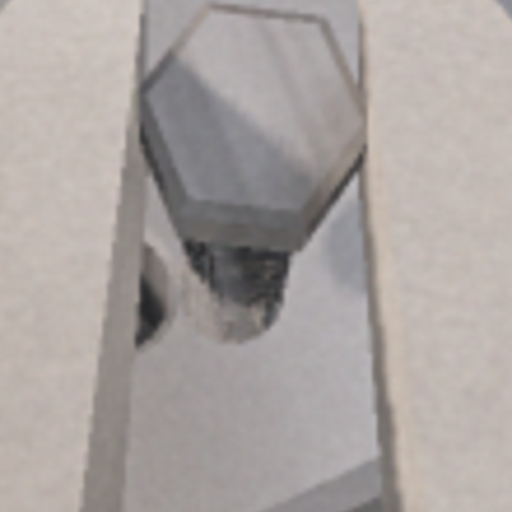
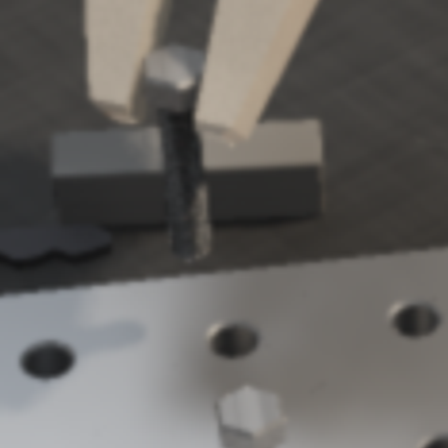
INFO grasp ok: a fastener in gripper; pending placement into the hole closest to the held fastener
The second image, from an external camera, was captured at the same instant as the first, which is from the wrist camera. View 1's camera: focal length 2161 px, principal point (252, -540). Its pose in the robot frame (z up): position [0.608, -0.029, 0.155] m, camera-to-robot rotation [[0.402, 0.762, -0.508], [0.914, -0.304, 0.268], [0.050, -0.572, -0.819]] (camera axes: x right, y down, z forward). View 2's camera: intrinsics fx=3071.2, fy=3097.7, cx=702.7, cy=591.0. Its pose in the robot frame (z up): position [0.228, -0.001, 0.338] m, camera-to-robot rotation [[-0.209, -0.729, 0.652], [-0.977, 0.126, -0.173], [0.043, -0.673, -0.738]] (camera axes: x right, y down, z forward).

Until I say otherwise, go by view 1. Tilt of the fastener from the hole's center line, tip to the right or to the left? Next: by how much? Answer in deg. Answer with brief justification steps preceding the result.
Tip at (231, 290)
30 mm back along its center line: (251, 134)
If it were straight, that would be at (258, 118)
The difference has a component of 7.7 px to the left
At about 22.35 px/mm, that's 7.7 / 22.35 = 0.3 mm
Its back end leans asin(0.3 / 30) = 1° that way, so its tip points to the right
So: right, 1°
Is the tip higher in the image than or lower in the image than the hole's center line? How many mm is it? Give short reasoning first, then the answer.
Tip at (231, 290), hole at (112, 289)
Gap along the axis ≈ 13.8 mm
Pushed straight in, it lands at (221, 348)
Its miss has a component of 57.5 px toward the bottom of the picture
Scale that way ≈ 16.96 px/mm
Offset = 57.5 / 16.96 = 3.4 mm
So: lower, 3.4 mm
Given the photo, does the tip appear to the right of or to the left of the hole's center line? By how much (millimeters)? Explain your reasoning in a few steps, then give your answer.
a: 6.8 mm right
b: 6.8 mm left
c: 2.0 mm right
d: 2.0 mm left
Tip at (231, 290), hole at (112, 289)
Gap along the axis ≈ 13.8 mm
Pushed straight in, it lands at (221, 348)
Its miss has a component of 110.9 px to the right
Scale that way ≈ 16.2 px/mm
Offset = 110.9 / 16.2 = 6.8 mm
So: a
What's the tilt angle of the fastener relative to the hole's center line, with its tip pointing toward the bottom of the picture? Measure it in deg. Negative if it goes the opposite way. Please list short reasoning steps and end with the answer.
Tip at (231, 290)
30 mm back along its center line: (251, 134)
If it were straight, that would be at (258, 118)
The difference has a component of 15.6 px toward the bottom of the picture
At about 22.29 px/mm, that's 15.6 / 22.29 = 0.7 mm
Its back end leans asin(0.7 / 30) = 1° that way, so its tip points toward the top of the picture
So: -1
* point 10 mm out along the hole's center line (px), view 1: (111, 245)
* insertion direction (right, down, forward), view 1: [-0.05, 0.57, 0.82]
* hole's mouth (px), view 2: (233, 338)
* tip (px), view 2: (189, 248)
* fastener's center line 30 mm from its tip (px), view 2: (176, 85)
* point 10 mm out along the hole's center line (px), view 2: (228, 289)
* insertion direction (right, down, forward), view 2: [-0.04, 0.67, 0.74]
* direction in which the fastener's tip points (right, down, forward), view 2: [-0.06, 0.69, 0.72]
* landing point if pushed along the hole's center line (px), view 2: (197, 316)
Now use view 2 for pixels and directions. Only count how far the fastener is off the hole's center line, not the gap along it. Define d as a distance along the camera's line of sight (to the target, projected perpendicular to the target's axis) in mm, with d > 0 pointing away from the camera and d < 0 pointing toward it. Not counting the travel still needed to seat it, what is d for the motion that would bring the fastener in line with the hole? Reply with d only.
-5.7
